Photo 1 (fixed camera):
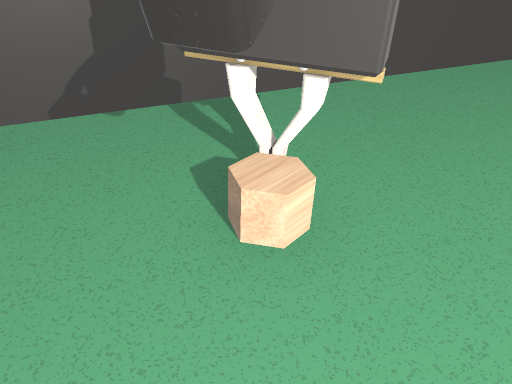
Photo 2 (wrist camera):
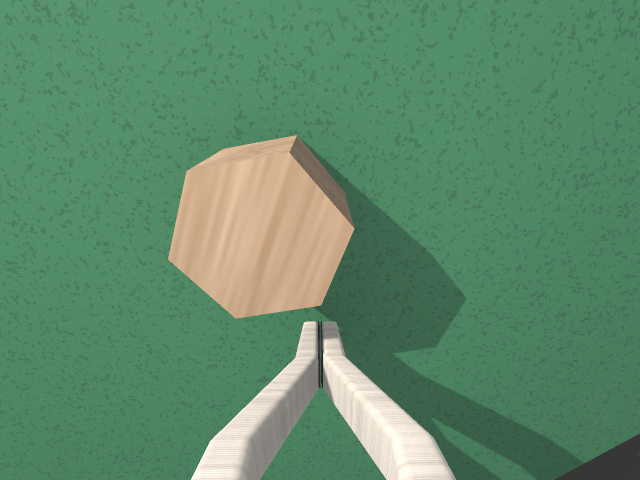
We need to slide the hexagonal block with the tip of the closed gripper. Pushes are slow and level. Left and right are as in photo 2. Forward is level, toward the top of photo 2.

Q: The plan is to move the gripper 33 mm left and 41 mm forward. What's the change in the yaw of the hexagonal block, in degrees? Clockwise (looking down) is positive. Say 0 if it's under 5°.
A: 31

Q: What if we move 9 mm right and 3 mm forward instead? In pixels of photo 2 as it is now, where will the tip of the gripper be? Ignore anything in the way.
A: (345, 331)

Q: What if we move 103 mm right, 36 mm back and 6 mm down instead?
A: (565, 396)

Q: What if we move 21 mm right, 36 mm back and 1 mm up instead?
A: (372, 413)
